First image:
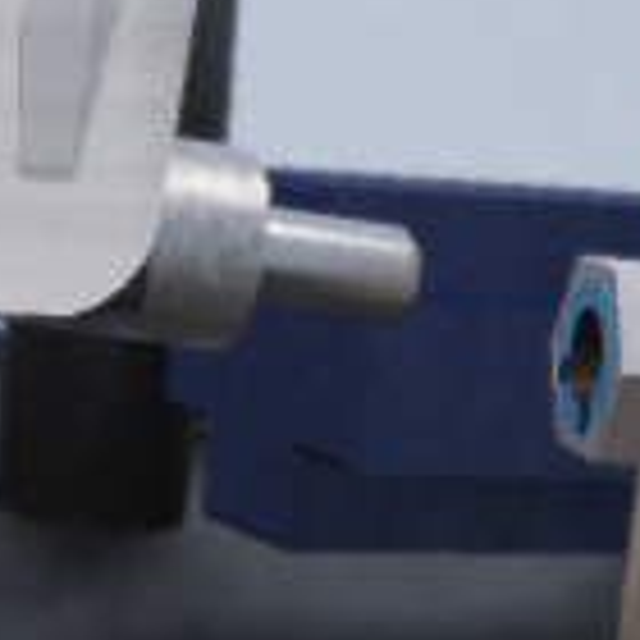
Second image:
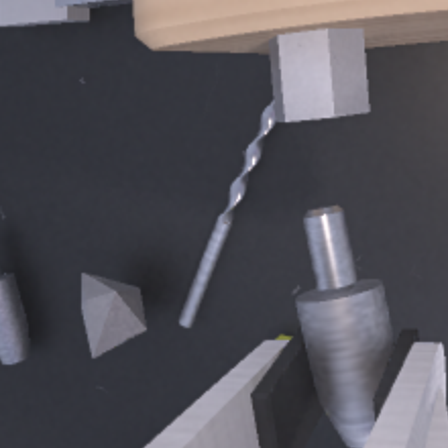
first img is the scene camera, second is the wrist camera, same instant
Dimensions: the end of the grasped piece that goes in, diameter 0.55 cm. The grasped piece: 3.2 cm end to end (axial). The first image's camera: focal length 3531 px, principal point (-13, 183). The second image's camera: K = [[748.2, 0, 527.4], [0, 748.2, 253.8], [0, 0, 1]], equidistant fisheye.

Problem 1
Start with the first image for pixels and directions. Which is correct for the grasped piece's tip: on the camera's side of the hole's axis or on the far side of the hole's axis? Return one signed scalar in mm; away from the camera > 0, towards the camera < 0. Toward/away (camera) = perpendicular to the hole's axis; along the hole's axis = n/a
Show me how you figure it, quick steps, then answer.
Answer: The first image: tip at (406, 276), hole at (586, 356)
The second image: tip at (322, 207), hole at (321, 116)
Let g be the gap along the axis, d the offset away from the first image's camera, and s the offset downward in the first image
s ≈ -3.8 mm
In the first image it looks 10.7 mm out along the axis: 0.94 g + 0.33 d = 10.7
In the second image it looks -1.1 mm across the axis (right is positive): -0.93 d + 0.38 s = -1.1
Solving: g = 11.5 mm, d = -0.4 mm
Answer: -0.4
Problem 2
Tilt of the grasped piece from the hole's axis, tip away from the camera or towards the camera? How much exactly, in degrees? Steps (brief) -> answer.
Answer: If it were straight, the grasped piece would be seen about 74° from end-on
It's seen about 68° from end-on
Its back end leans 74 - 68 = 6° towards the camera, so its tip points away from the camera
Answer: Away, 6°
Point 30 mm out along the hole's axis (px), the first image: (90, 314)
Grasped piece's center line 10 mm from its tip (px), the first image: (246, 252)
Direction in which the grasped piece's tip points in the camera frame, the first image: [0.95, 0.15, 0.26]
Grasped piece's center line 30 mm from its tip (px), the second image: (368, 424)
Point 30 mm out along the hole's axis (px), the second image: (347, 333)
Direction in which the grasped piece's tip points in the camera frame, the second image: [-0.16, -0.97, -0.17]
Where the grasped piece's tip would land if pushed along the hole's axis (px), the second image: (313, 118)
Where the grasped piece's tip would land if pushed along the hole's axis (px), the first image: (593, 292)
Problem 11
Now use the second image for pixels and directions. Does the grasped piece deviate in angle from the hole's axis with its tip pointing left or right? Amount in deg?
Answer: Left, 4°
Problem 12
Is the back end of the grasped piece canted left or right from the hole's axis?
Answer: Right
